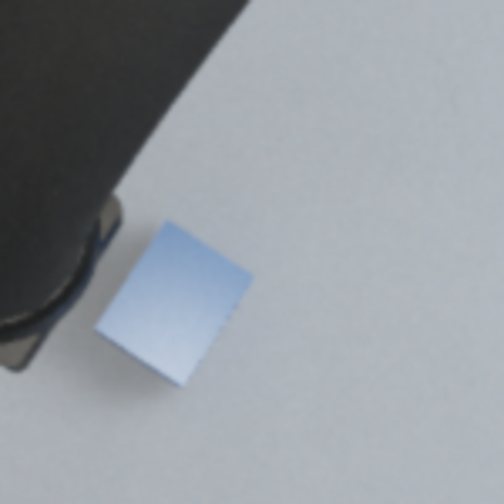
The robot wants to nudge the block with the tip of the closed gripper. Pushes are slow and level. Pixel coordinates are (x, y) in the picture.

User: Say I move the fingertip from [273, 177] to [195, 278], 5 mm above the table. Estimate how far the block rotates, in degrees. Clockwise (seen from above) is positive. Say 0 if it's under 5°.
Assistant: 0
